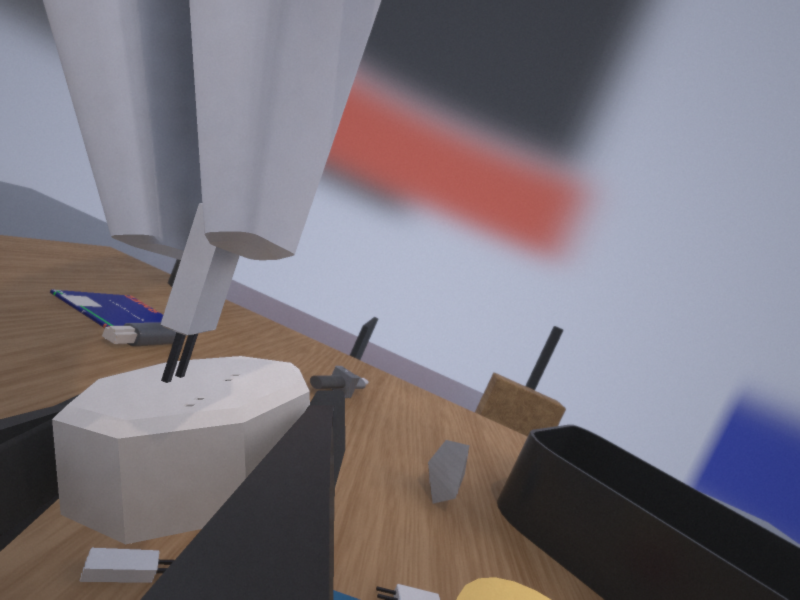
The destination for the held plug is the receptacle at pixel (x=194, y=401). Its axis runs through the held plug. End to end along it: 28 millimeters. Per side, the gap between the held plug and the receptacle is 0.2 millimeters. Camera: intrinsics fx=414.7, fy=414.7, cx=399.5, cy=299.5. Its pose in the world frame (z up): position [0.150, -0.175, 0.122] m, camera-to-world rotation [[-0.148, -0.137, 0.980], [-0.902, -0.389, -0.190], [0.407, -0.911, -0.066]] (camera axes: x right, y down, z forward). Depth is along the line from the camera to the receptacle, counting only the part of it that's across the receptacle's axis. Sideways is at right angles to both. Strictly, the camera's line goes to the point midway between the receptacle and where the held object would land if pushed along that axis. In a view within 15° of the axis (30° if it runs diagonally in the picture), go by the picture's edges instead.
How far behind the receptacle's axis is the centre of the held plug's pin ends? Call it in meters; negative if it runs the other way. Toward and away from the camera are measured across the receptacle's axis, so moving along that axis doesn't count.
-0.007
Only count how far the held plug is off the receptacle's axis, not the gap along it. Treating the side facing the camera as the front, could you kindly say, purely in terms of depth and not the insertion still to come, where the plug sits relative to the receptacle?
In front of it
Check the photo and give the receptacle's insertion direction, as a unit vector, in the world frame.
[-0.04, -0.41, -0.91]
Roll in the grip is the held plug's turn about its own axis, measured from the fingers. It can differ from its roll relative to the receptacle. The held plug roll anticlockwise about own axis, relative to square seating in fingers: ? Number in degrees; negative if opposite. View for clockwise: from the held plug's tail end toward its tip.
+4
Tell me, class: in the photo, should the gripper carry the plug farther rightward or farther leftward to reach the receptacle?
It should carry it farther rightward.
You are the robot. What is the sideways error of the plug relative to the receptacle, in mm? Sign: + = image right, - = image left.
-3 mm
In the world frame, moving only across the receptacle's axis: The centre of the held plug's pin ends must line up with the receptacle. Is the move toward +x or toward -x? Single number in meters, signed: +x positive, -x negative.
+0.007
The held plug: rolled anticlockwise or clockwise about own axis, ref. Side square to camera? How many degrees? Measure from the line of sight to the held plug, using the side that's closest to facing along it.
clockwise, 29°
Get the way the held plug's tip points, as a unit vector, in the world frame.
[-0.02, -0.08, -1.00]
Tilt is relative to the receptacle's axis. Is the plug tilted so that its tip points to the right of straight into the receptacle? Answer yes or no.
no
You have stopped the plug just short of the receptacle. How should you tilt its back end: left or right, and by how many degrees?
Left, 18°
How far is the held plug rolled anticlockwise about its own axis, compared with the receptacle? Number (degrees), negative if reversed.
-3
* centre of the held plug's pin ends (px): (173, 378)
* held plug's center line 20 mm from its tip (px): (211, 261)
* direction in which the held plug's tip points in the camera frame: [-0.33, 0.94, 0.06]
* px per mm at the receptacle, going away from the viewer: 1.7
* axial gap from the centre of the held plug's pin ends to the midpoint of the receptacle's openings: 0.006 m
